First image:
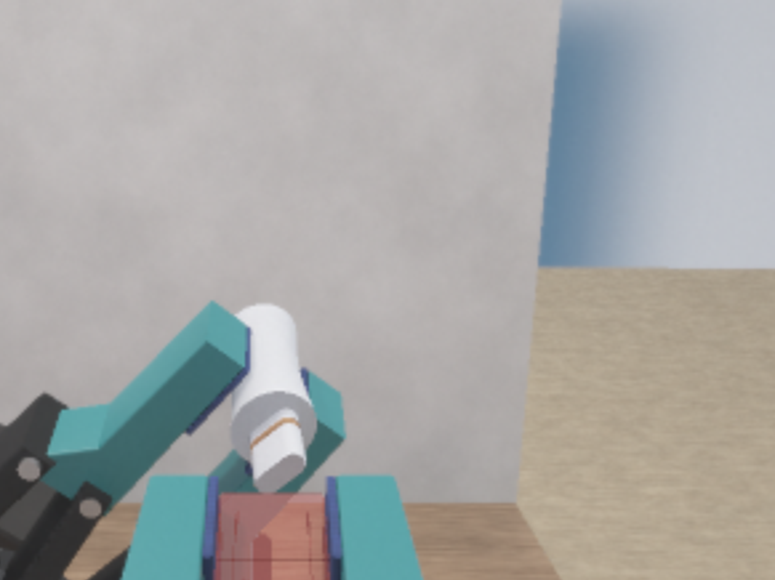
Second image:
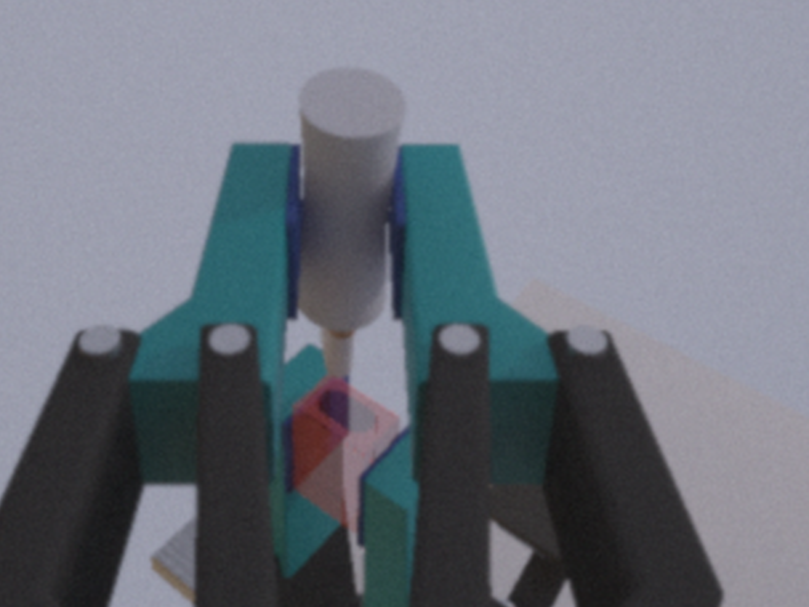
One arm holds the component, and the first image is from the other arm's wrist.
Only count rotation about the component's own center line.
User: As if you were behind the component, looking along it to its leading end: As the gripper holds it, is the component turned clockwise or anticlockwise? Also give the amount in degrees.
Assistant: anticlockwise, 9.9 deg
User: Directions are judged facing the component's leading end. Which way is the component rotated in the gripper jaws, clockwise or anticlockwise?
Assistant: clockwise
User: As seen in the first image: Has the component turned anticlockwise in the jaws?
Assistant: no
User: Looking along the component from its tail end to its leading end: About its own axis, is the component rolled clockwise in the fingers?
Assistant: no
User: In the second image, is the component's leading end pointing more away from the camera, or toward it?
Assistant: away
